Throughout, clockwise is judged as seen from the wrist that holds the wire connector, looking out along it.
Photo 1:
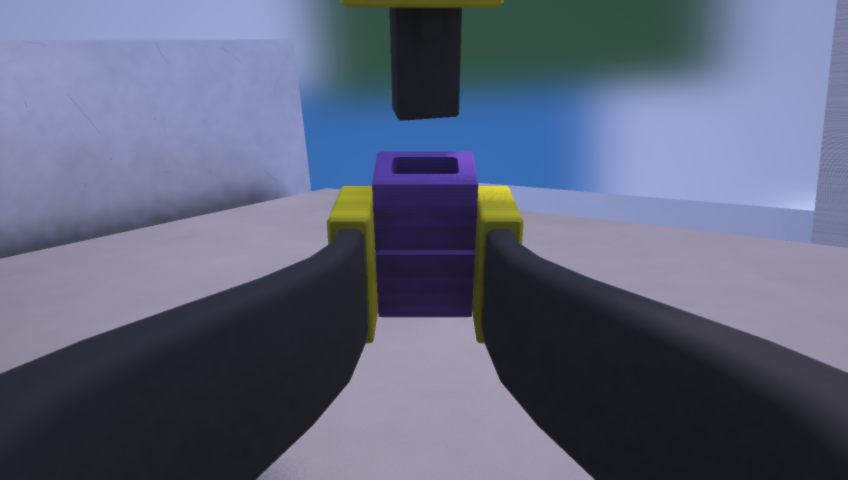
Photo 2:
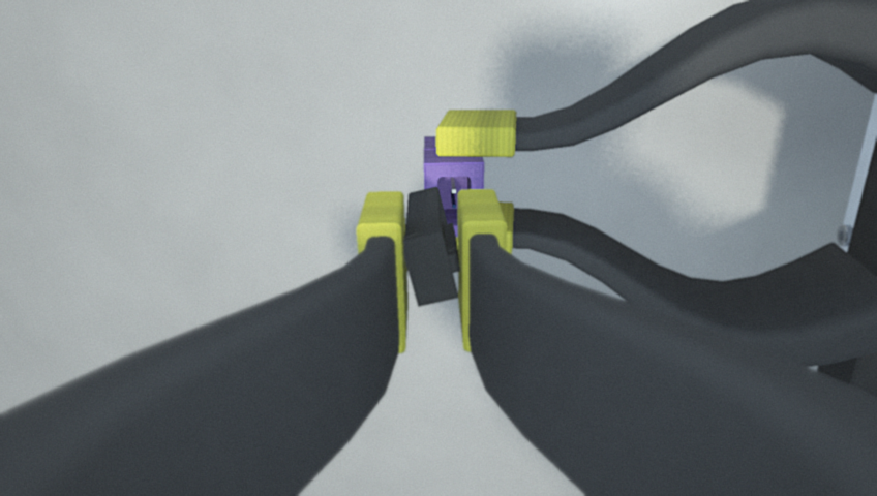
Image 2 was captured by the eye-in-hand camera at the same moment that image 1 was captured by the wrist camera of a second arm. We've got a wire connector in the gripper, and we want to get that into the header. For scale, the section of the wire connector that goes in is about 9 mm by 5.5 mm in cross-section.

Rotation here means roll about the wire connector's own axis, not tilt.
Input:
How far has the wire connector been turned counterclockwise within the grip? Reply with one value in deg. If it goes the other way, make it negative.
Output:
12

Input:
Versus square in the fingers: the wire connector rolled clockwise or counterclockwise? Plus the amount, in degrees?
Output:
12 deg counterclockwise

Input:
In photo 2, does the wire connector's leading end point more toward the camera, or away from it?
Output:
Away
